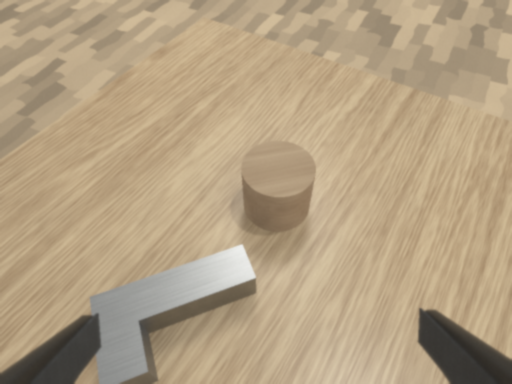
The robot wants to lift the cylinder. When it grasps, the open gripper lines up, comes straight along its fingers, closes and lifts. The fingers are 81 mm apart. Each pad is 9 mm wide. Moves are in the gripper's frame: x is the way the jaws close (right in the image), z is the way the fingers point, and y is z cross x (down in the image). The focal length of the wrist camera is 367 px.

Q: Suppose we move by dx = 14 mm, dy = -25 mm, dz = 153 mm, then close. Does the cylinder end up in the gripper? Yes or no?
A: Yes

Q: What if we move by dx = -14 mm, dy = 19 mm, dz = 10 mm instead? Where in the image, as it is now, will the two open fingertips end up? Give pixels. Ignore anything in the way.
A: (69, 376) and (350, 372)
